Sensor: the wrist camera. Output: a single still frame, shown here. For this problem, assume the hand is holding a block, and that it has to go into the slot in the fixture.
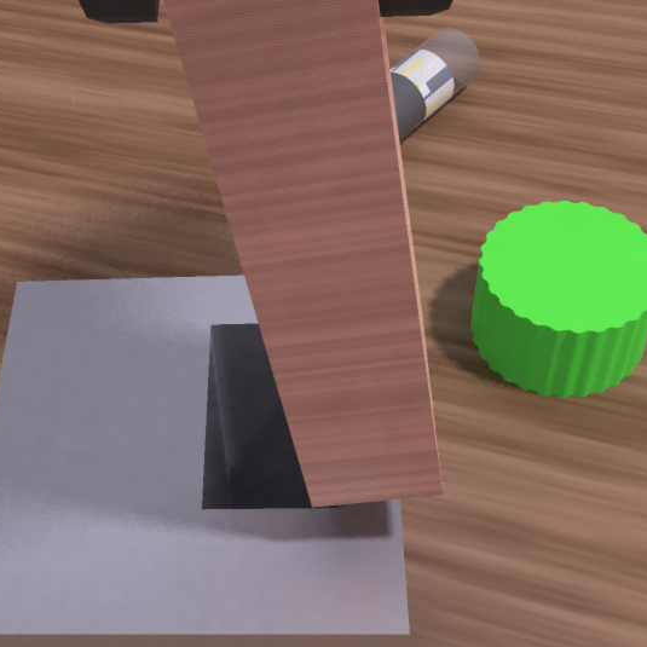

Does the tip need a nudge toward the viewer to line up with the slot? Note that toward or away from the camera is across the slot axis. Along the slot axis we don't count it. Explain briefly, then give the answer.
Tip at (370, 406), slot at (272, 410)
Gap along the axis ≈ 9.2 mm
Pushed straight in, it lands at (368, 451)
Its miss has a component of 42.6 px toward the viewer
Scale that way ≈ 6.74 px/mm
Offset = 42.6 / 6.74 = 6.3 mm
Answer: No
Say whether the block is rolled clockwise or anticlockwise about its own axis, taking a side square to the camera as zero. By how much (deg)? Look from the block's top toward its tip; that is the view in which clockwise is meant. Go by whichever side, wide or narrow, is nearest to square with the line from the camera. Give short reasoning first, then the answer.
Across its tip, its midline runs from (309, 413) to (432, 399)
Square to the camera, that would run from (309, 417) to (431, 394)
So it's rolled about 6° clockwise
Answer: Clockwise, 6°
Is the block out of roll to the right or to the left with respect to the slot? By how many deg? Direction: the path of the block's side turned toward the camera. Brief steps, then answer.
Across its tip, its midline runs from (309, 413) to (432, 399)
Matched to the slot, that would run from (309, 412) to (432, 400)
So it's rolled about 1° to the right
Answer: Right, 1°
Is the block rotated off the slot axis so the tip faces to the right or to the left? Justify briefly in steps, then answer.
Tip at (370, 406)
50 mm back along its center line: (299, 50)
If it were straight, that would be at (382, 44)
The difference has a component of 83.8 px to the left
At about 12.28 px/mm, that's 83.8 / 12.28 = 6.8 mm
Its top leans asin(6.8 / 50) = 8° that way, so its tip points to the right
Answer: Right
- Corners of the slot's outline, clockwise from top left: (210, 324), (336, 321), (343, 507), (201, 509)
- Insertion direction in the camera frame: [0.09, 0.63, 0.77]
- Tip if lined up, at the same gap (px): (269, 364)
